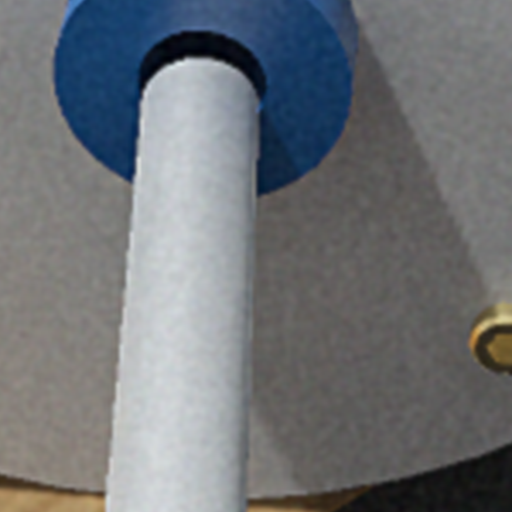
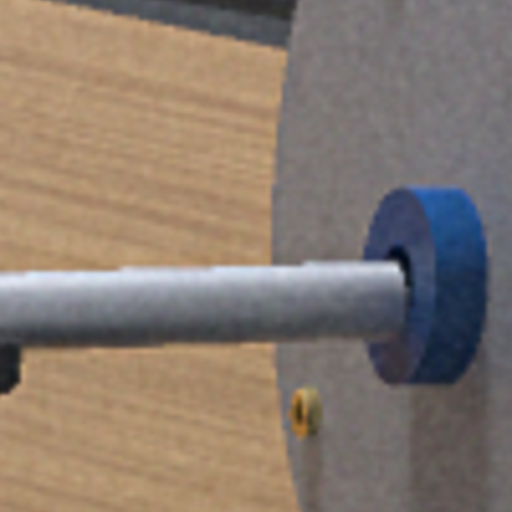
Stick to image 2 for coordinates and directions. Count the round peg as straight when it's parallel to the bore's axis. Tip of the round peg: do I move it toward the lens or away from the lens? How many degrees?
Toward the lens, 4°

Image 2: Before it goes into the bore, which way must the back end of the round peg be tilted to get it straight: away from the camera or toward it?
The back end must be tilted 4° away from the camera.

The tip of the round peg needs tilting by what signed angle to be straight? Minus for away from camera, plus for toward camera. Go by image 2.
+4°

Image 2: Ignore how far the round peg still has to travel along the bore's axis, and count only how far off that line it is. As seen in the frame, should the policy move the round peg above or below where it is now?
Above

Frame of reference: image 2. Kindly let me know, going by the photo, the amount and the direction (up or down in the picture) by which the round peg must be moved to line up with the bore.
Up, 1.2 mm

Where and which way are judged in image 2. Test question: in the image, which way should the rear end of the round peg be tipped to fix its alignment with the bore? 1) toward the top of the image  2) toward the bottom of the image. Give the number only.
1
